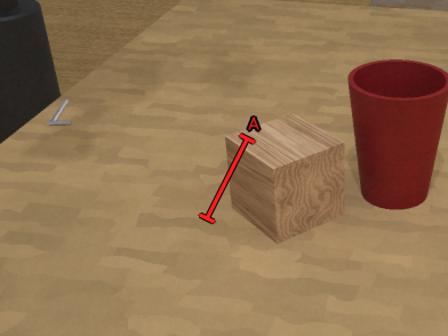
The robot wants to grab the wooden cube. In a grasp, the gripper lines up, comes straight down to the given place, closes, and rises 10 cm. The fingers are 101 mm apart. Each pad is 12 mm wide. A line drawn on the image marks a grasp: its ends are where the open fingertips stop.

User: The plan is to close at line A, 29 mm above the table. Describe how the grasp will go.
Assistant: It slips out as the fingers close.
